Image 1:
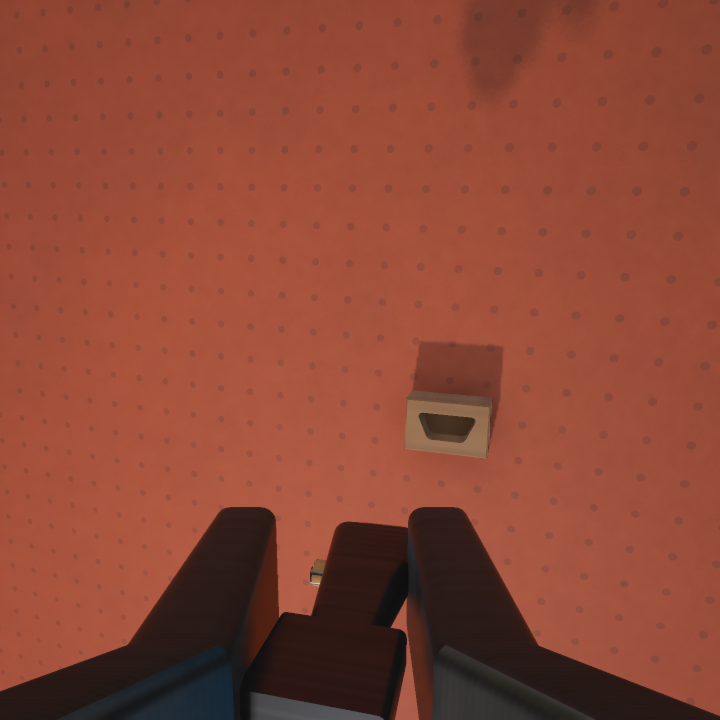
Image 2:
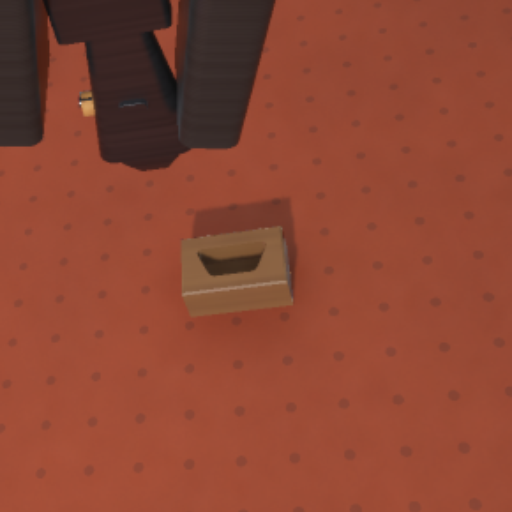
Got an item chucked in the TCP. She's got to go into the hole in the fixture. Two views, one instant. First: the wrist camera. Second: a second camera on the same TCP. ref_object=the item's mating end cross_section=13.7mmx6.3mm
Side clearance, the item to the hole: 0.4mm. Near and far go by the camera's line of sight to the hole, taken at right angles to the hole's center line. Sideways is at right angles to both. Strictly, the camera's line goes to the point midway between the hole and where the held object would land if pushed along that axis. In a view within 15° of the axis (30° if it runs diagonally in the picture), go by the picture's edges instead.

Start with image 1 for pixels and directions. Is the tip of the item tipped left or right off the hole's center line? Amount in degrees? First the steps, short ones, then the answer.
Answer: Tip at (384,533)
30 mm back along its center line: (342,638)
If it were straight, that would be at (331,641)
The difference has a component of 9.1 px right
At about 7.79 px/mm, that's 9.1 / 7.79 = 1.2 mm
Its rear end leans asin(1.2 / 30) = 2° that way, so its tip points left
So: 2 degrees left
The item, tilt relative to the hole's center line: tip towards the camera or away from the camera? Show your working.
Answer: If it were straight, the item would be seen about 31° from end-on
It's seen about 28° from end-on
Its rear end leans 31 - 28 = 3° towards the camera, so its tip points away from the camera
So: away
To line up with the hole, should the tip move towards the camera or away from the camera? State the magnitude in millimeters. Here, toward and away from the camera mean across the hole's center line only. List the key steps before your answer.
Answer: Image 1: tip at (384,533), hole at (446,428)
Image 2: tip at (154,162), hole at (232,259)
Let g be the gap along the axis, d the offset away from image 1's camera, and s the offset to the right in image 1
s ≈ -2.5 mm
In image 1 it looks 22.3 mm out along the axis: 0.31 g + 0.95 d + 0.03 s = 22.3
In image 2 it looks 19.3 mm out along the axis: 0.58 g - 0.69 d - 0.44 s = 19.3
Solving: g = 42.8 mm, d = 9.6 mm
So: 9.6 mm towards
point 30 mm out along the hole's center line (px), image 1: (427,471)
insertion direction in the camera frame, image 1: [0.28, -0.17, 0.95]
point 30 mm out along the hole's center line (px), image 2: (202,168)
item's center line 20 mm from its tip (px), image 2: (129,76)
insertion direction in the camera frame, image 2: [0.26, 0.64, 0.72]
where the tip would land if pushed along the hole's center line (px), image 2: (205,296)
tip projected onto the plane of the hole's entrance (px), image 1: (422,455)
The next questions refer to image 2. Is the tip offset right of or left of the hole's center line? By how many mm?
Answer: 7.5 mm left
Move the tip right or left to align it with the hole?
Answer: right
